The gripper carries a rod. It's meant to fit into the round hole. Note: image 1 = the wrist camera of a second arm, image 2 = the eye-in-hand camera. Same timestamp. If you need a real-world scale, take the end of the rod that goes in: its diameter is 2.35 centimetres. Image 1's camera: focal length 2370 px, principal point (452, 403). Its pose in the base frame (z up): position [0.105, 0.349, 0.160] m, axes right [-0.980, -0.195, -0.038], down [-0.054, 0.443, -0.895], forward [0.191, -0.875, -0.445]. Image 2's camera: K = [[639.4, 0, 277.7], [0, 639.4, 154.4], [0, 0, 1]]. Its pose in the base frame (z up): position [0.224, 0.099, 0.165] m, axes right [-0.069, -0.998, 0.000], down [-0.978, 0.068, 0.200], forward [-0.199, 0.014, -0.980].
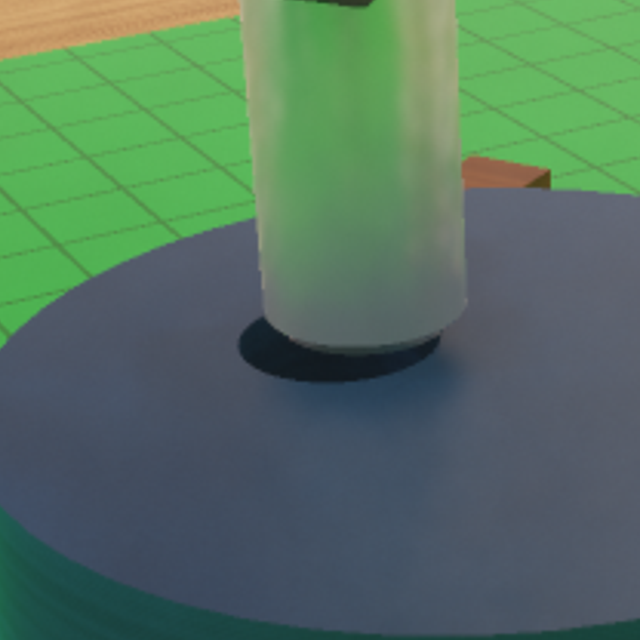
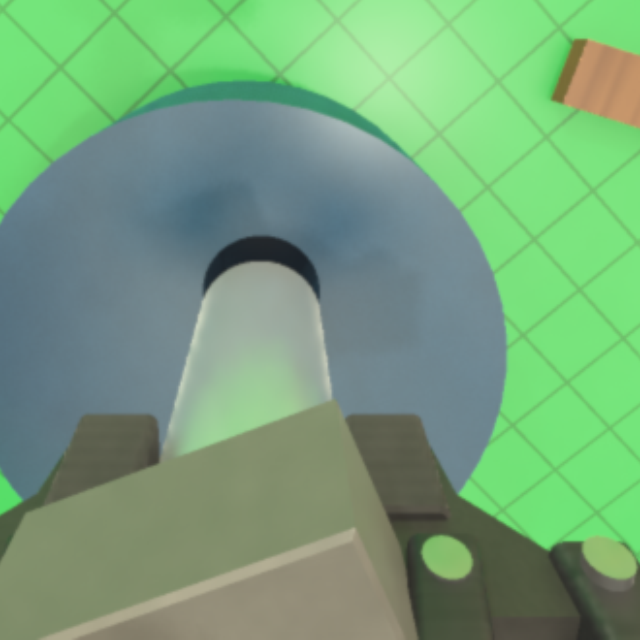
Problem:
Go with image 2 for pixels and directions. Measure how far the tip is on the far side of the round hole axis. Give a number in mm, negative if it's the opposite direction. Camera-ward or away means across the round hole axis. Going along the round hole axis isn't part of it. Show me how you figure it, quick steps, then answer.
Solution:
Image 2: tip at (260, 313), round hole at (261, 291)
Image 1: tip at (366, 318), round hole at (339, 338)
Let g be the gap along the axis, d the offset away from image 2's camera, and s the offset to the right in image 2
s ≈ 0.1 mm
In image 2 it looks 4.4 mm out along the axis: 0.4 g + 0.92 d = 4.4
In image 1 it looks 2.1 mm out along the axis: 0.91 g - 0.16 d + 0.39 s = 2.1
Solving: g = 2.9 mm, d = 3.5 mm
So: 3.5
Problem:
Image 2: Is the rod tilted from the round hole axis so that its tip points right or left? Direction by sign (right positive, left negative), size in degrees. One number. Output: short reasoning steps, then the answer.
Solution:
Tip at (260, 313)
50 mm back along its center line: (249, 494)
If it were straight, that would be at (249, 494)
The difference has a component of 0.0 px right
At about 8.14 px/mm, that's 0.0 / 8.14 = 0.0 mm
Its tail end leans asin(0.0 / 50) = 0° that way
So: 0
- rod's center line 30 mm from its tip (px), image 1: (351, 71)
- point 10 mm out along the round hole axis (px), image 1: (334, 259)
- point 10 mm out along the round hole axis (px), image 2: (259, 313)
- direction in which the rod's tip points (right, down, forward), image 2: [0.00, -0.20, 0.98]
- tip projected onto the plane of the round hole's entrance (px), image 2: (261, 307)
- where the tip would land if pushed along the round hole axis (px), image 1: (367, 340)
